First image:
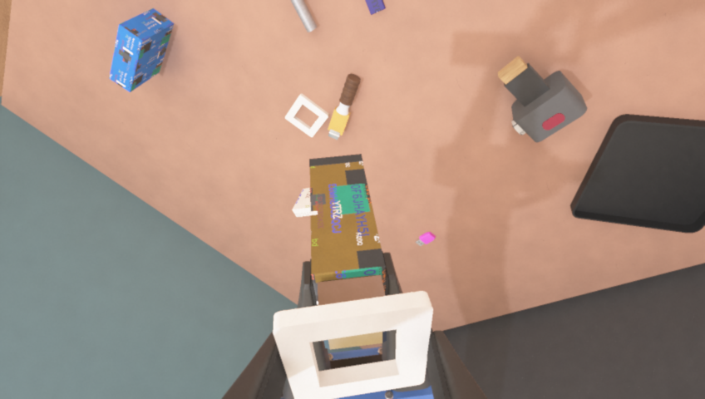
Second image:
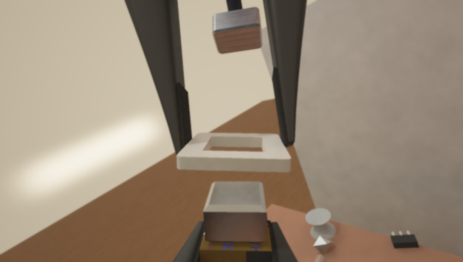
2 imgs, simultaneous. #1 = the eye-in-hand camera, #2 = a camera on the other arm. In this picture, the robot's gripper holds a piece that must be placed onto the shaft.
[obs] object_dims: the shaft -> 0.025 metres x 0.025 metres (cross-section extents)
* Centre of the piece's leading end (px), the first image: (355, 343)
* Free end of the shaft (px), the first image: (355, 332)
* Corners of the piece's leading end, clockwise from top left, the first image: (272, 311), (427, 289), (419, 368), (296, 388)
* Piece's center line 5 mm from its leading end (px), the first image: (357, 358)
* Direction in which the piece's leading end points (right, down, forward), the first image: [-0.13, -0.60, 0.79]
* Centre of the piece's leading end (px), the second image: (235, 154)
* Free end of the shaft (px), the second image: (235, 192)
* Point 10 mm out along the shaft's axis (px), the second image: (235, 170)
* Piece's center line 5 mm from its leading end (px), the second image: (235, 144)
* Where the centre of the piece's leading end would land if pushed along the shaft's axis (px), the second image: (236, 178)
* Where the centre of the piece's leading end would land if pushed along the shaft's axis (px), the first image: (351, 310)
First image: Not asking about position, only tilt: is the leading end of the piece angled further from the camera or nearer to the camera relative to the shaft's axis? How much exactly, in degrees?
2.2° further
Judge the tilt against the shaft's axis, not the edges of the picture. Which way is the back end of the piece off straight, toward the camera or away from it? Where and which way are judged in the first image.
Toward the camera, by 2.2°.
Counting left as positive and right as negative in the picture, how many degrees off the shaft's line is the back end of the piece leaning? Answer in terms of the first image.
-1.9°
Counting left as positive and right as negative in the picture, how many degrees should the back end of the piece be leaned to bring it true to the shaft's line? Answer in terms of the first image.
1.9°
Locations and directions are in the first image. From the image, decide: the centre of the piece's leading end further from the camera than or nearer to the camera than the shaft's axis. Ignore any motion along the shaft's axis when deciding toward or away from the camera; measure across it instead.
Nearer
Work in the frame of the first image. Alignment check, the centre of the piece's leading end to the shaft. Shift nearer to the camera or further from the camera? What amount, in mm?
14.1 mm further
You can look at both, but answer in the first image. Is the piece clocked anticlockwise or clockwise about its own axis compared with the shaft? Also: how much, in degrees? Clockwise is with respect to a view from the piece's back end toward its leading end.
0.0°
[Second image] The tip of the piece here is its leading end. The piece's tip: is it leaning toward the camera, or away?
toward
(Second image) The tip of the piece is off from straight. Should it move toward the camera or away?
away
